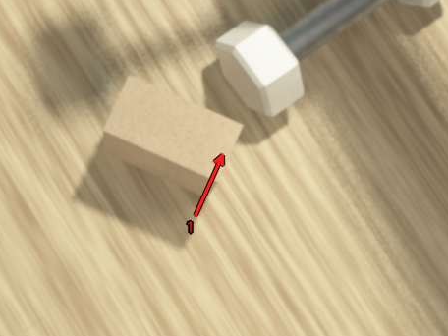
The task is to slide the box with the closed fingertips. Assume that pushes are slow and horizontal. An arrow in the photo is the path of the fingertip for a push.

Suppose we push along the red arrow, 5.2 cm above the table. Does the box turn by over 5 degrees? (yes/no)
yes
